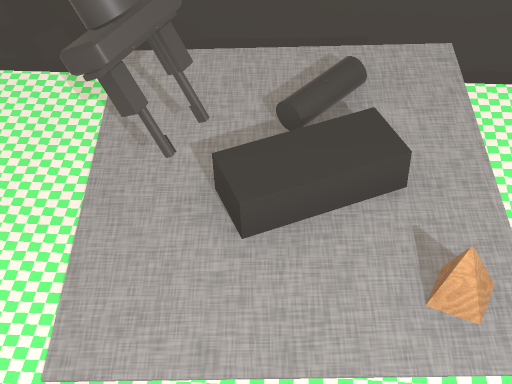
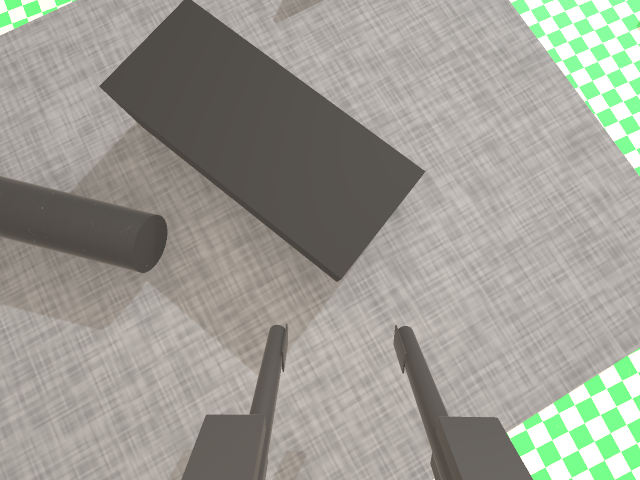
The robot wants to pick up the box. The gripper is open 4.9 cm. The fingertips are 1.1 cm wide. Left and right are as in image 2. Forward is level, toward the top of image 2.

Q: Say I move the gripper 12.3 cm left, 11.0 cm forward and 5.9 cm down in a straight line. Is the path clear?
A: No
